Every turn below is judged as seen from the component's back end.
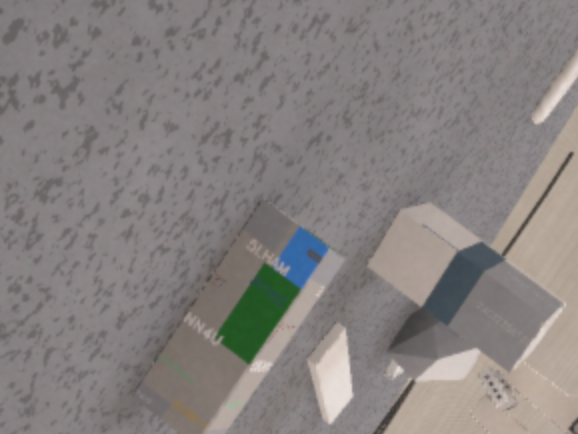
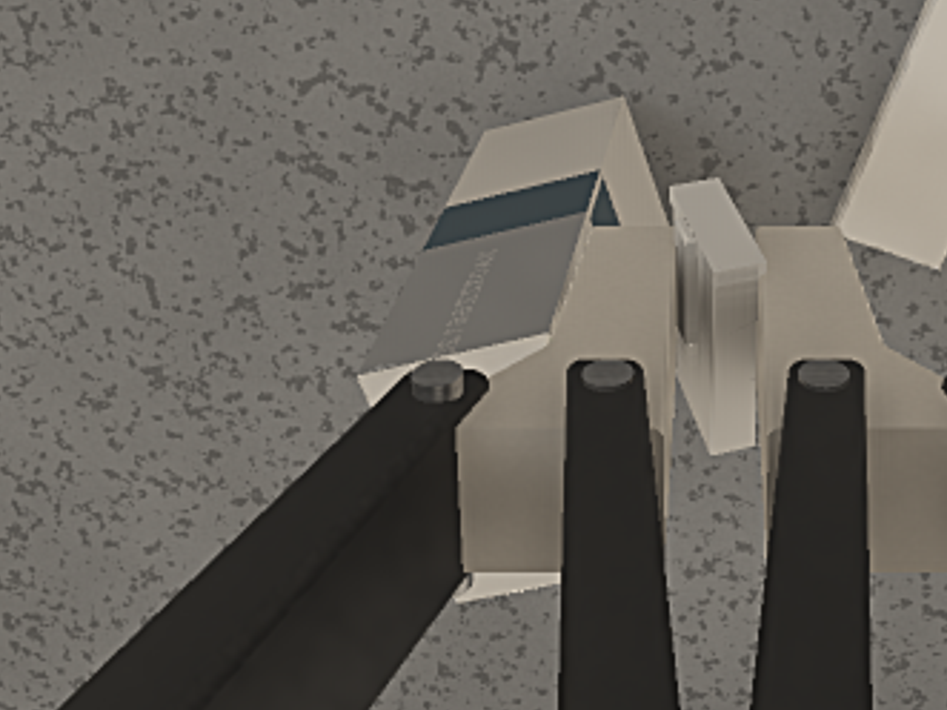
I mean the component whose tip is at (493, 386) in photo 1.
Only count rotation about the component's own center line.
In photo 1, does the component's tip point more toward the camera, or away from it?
toward
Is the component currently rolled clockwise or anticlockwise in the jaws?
anticlockwise
